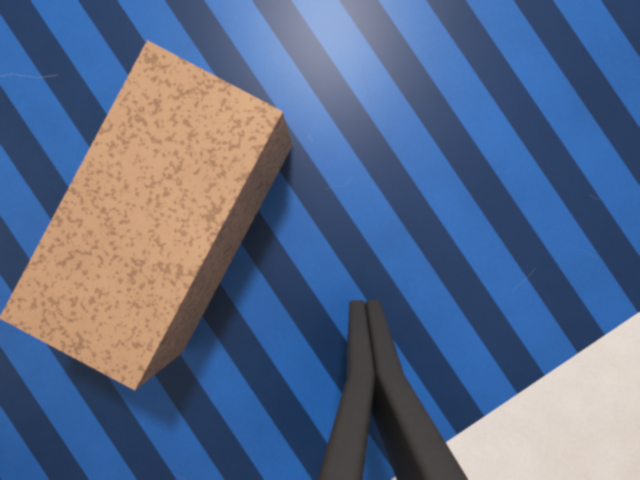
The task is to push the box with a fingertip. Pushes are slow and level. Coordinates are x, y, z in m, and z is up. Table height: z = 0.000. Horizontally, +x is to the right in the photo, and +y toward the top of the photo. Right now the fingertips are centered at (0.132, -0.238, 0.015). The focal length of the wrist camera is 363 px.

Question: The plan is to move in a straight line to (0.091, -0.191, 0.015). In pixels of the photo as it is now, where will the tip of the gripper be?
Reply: (217, 155)

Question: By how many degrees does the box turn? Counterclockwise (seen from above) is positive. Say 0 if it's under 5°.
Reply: 26

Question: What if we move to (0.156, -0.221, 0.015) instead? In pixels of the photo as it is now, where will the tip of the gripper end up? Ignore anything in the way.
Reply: (449, 260)

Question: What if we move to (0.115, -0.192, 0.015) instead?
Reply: (303, 160)
